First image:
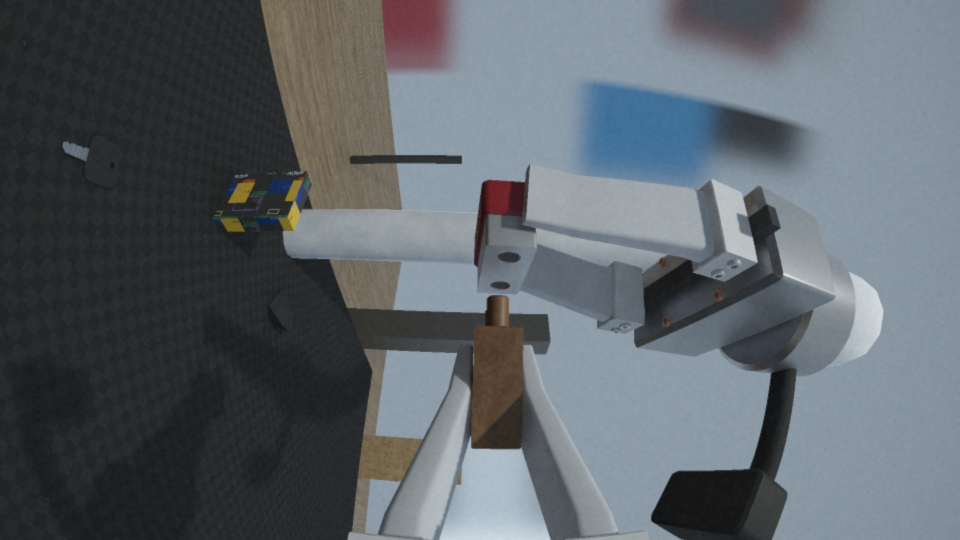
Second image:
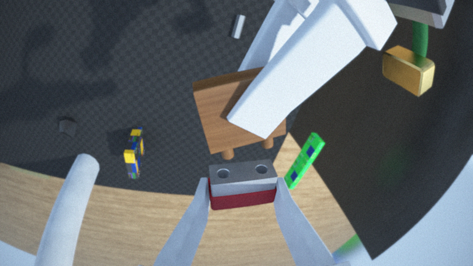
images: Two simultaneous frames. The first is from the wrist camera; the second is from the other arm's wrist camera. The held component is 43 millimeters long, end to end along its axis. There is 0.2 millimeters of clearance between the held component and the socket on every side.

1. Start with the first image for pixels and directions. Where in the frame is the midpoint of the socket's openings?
[503, 272]
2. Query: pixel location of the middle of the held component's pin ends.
[496, 303]
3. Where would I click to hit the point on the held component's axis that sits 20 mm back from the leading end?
[494, 366]
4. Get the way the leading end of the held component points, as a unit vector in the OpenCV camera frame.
[0.03, -0.96, 0.26]
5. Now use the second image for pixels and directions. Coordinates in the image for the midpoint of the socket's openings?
[242, 171]
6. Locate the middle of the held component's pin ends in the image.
[248, 150]
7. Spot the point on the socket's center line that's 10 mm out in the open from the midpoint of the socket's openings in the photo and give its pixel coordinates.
[243, 158]
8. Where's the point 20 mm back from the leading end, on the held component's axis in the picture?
[243, 120]
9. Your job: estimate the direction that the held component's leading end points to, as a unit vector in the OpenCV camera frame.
[0.15, 0.80, 0.59]
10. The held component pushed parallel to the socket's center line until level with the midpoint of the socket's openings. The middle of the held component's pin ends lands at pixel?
[246, 167]
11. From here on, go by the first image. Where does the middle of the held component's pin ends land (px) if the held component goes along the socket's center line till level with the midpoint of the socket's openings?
[496, 268]
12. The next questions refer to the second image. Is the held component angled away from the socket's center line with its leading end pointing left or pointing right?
right
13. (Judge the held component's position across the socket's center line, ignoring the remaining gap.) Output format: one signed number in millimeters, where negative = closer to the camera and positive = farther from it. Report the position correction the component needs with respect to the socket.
-3.7
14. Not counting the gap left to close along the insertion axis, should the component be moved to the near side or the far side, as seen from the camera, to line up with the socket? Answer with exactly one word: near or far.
near
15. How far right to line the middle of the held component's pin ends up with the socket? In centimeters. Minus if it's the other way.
-0.22
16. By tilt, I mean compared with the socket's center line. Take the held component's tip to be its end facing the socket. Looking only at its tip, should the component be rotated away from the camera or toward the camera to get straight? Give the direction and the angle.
Toward the camera, 2°
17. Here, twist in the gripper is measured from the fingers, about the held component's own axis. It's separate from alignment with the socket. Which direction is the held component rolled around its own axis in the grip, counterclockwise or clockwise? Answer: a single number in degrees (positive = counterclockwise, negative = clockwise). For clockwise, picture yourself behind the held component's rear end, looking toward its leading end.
-1
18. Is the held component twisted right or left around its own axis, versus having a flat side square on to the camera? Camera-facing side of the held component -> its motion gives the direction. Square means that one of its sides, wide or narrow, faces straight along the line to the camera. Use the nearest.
right
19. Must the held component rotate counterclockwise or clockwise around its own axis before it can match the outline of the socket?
clockwise
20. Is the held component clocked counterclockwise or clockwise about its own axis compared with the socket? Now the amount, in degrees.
4° counterclockwise
